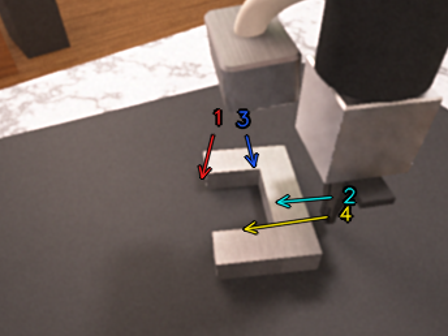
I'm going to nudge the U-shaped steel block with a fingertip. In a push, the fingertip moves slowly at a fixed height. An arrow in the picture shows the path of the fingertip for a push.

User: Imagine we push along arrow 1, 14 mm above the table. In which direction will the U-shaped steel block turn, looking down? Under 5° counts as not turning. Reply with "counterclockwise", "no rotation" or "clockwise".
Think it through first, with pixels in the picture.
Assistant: The push goes from [212, 135] to [202, 177].
In the picture, it goes mostly down.
The center of mass is at [263, 203].
The push's line passes left of the center of mass.
Pushing down, left of the center of mass, turns it counterclockwise.
Answer: counterclockwise
